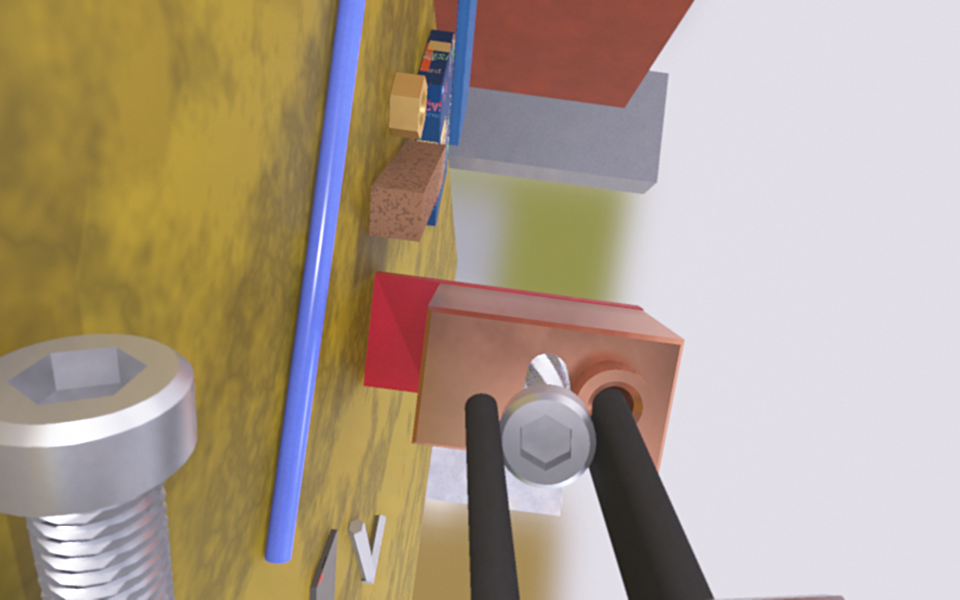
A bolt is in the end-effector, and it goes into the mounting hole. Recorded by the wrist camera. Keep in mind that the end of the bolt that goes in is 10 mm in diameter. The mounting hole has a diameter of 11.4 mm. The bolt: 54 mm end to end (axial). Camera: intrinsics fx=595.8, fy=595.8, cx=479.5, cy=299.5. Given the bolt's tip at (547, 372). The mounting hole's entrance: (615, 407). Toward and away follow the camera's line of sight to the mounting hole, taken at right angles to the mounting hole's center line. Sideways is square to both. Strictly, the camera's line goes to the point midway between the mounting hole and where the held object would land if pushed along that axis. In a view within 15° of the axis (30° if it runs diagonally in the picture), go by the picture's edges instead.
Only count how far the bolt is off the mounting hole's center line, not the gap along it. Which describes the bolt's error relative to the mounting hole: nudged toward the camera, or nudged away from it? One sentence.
It's nudged toward the camera.
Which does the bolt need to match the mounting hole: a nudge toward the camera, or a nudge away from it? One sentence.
It needs a nudge away from the camera.
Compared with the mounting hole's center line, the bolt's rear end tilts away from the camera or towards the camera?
towards
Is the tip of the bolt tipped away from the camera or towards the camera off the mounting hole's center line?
away
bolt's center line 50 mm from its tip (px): (545, 435)
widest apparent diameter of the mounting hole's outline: 41 px
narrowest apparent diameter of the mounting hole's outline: 39 px
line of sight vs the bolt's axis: 12°
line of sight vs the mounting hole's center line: 23°
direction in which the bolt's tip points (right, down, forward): [0.12, -0.08, 0.99]
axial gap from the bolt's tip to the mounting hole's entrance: 17.8 mm
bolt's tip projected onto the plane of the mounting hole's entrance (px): (540, 354)
